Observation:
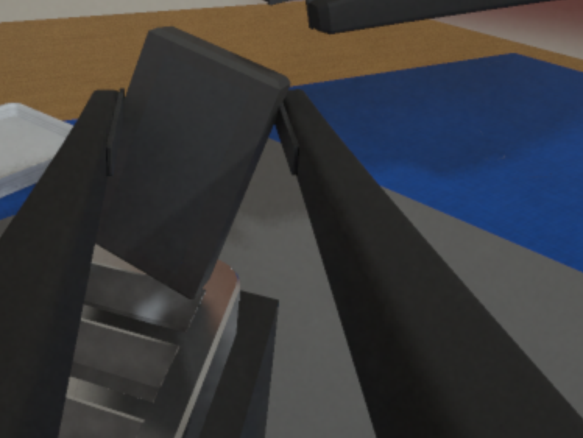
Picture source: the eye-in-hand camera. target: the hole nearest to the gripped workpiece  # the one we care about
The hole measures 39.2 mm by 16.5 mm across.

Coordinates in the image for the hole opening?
(123, 291)
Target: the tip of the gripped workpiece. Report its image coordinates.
(141, 259)
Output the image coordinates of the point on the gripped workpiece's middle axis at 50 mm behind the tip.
(208, 87)
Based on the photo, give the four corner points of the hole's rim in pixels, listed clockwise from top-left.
(71, 256), (204, 290), (185, 331), (41, 291)
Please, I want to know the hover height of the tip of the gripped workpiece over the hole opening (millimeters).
7.4 mm
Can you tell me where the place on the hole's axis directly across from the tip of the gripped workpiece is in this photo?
(124, 266)
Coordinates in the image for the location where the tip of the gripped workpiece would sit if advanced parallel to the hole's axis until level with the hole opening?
(141, 284)
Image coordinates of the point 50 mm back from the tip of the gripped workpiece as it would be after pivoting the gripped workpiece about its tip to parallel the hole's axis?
(147, 79)
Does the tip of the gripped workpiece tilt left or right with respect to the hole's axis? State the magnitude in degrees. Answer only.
Left, 17 degrees
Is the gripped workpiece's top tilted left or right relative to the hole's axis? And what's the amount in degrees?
Right, 17 degrees
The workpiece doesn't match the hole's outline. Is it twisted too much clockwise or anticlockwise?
clockwise
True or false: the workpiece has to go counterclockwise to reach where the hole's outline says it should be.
True.
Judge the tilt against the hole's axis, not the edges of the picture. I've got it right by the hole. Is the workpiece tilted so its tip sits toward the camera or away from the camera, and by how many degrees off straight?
Tip toward the camera, 2°
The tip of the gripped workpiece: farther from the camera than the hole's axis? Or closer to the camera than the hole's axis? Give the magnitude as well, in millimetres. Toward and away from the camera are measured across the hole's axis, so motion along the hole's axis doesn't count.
Farther, 2.9 mm
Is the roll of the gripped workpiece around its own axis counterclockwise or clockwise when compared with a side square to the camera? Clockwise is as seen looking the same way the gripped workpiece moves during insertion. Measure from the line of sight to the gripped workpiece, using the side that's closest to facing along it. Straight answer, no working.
Clockwise
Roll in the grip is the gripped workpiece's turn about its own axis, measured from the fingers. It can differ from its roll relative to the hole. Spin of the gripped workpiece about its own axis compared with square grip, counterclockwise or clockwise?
Clockwise
